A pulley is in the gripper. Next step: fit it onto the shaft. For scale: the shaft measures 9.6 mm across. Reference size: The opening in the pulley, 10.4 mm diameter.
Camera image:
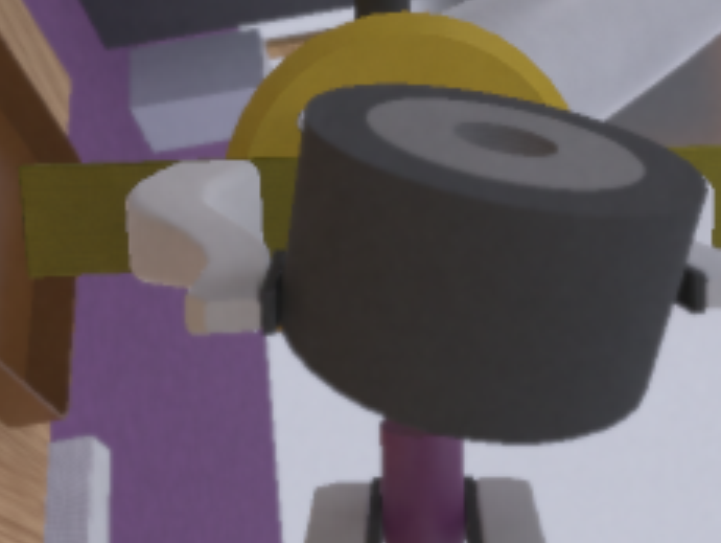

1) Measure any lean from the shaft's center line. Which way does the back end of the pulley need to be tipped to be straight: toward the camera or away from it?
The back end needs to be tipped away from the camera.
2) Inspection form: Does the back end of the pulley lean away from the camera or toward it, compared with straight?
The back end leans 15° toward the camera.
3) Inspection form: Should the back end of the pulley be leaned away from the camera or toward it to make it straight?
The back end should be leaned 15° away from the camera.
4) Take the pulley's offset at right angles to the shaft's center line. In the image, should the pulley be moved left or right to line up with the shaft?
Left
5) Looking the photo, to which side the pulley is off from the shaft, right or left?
Right
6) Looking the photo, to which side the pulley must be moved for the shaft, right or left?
Left
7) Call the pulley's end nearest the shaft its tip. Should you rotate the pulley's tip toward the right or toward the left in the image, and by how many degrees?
Toward the right, 11°
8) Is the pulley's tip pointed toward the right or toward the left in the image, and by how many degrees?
Toward the left, 11°
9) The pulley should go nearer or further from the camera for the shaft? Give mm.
Further, 8 mm.
